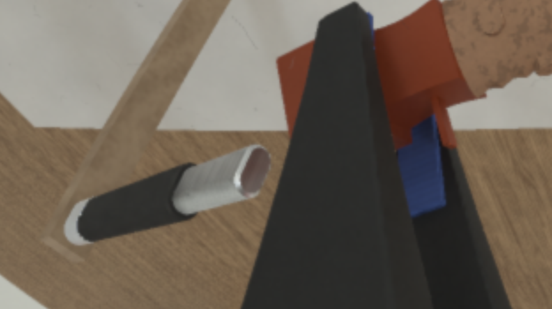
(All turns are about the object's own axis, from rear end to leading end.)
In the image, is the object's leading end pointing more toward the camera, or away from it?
away
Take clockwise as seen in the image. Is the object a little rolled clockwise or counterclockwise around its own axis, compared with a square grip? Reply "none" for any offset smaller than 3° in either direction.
counterclockwise
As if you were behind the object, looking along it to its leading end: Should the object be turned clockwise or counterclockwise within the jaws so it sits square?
clockwise
